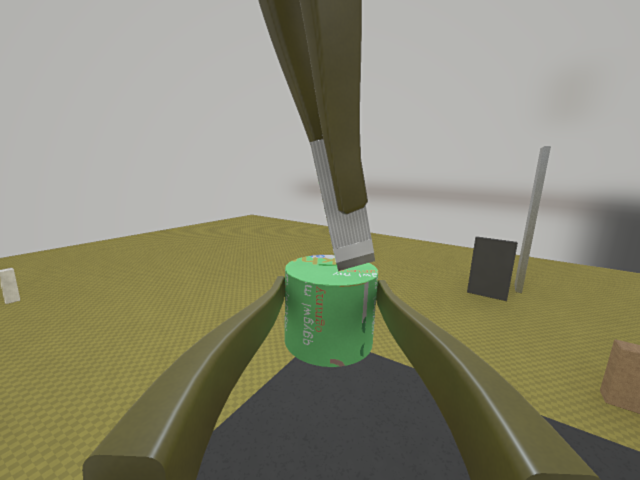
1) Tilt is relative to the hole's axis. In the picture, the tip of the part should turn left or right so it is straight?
left

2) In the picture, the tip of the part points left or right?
right

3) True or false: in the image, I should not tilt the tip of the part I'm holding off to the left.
False

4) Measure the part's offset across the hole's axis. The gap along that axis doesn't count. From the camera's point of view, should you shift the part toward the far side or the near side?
The far side

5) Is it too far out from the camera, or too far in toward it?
Too far in toward the camera, 22.3 mm.

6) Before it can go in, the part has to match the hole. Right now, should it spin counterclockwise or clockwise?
clockwise

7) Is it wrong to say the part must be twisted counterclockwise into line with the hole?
Yes

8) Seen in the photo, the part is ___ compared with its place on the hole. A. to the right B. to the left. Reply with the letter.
A

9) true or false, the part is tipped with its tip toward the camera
false

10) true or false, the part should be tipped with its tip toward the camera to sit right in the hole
true

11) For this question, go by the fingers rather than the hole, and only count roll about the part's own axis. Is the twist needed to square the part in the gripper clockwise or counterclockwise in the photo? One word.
counterclockwise
